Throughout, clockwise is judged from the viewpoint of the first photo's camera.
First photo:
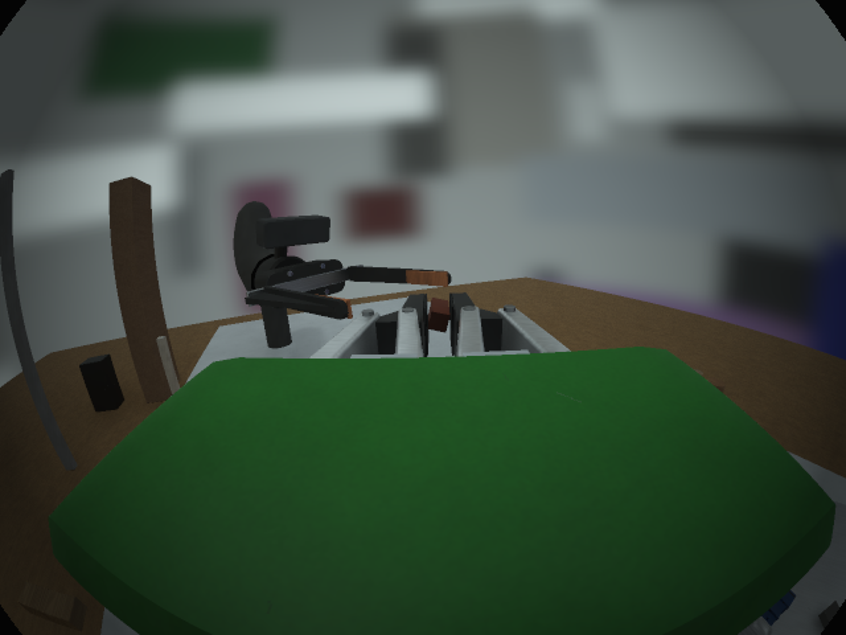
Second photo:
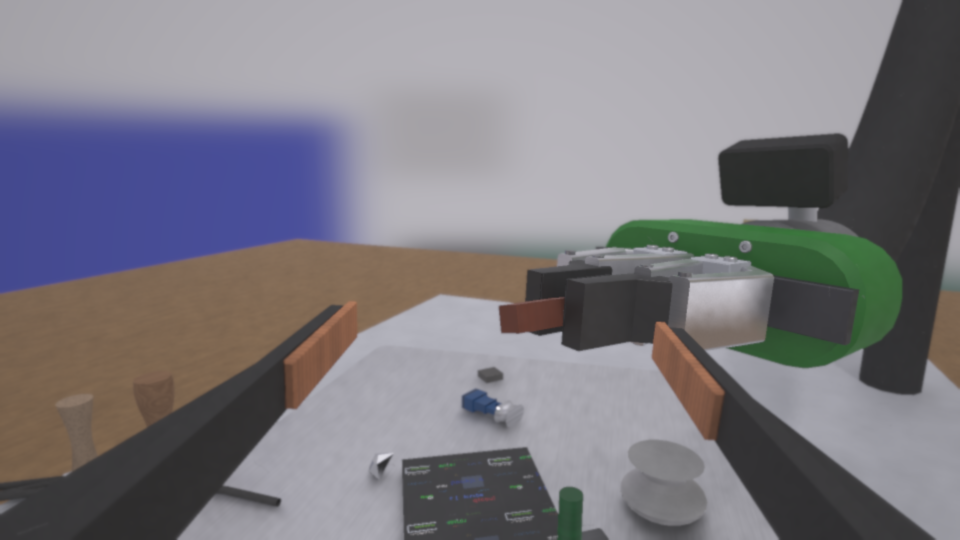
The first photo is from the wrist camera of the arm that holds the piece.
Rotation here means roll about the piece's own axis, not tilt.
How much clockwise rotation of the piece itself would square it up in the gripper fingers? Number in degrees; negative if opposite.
-14
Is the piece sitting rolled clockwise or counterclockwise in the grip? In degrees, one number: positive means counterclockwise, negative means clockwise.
-14
